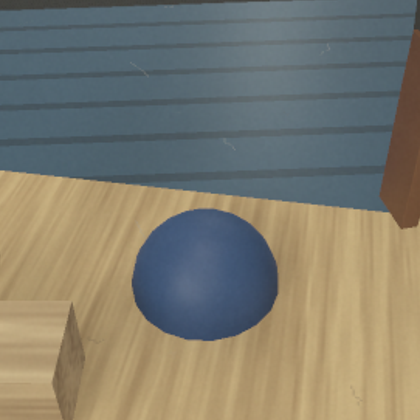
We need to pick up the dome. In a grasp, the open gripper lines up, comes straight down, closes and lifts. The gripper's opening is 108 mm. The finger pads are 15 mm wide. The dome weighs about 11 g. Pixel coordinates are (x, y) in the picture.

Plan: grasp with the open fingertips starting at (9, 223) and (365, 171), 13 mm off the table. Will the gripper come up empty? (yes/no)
yes
